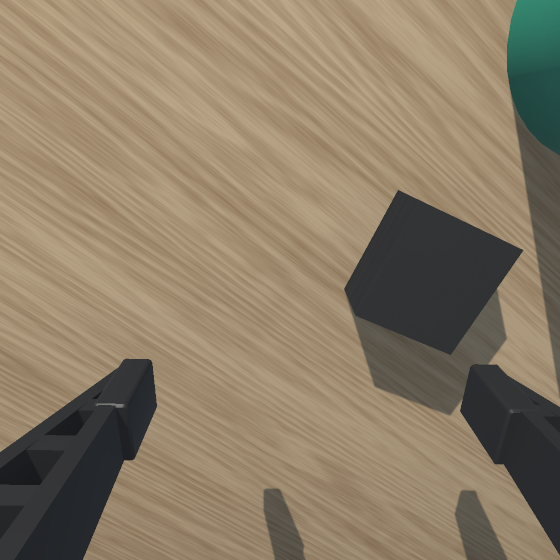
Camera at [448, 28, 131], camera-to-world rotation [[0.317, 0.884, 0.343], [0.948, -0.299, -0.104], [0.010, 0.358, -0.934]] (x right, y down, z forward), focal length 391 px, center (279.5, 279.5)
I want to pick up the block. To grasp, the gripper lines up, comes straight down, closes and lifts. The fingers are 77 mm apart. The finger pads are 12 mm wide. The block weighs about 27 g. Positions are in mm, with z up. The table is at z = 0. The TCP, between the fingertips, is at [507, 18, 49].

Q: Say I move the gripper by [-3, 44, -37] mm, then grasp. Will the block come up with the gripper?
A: Yes

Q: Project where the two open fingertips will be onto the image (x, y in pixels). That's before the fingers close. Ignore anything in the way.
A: [310, 268] and [547, 272]

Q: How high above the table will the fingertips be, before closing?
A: 13 mm
